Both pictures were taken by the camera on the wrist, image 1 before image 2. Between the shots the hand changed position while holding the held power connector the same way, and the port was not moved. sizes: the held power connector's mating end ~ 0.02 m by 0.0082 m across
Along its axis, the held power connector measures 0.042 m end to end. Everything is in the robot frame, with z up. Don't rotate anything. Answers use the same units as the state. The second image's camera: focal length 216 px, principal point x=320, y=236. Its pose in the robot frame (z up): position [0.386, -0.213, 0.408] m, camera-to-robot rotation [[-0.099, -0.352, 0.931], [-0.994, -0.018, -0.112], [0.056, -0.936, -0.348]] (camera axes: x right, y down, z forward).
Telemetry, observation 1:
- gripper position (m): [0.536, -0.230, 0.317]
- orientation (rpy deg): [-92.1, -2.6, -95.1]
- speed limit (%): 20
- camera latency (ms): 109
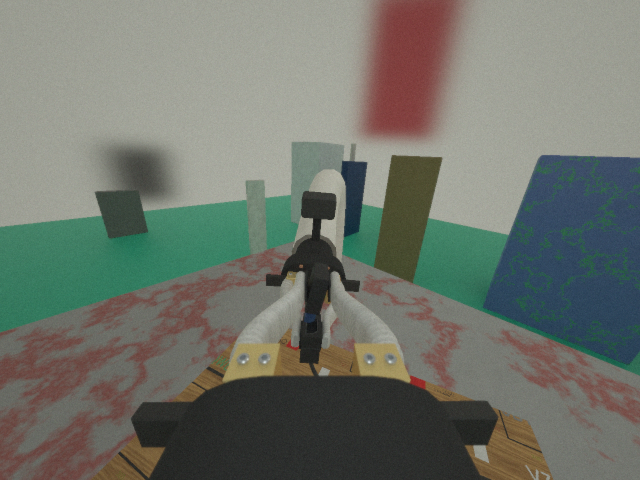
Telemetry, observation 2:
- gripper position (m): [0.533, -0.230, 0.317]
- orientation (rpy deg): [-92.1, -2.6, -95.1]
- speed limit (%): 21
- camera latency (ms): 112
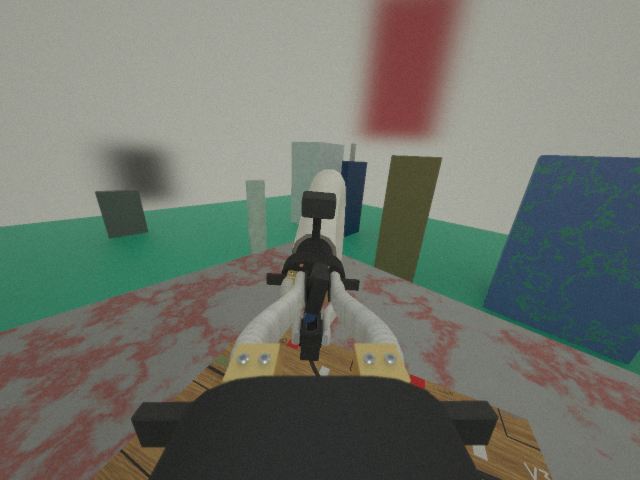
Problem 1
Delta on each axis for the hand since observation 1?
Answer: [-0.003, 0.000, 0.000]
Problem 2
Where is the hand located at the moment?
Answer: [0.533, -0.230, 0.317]
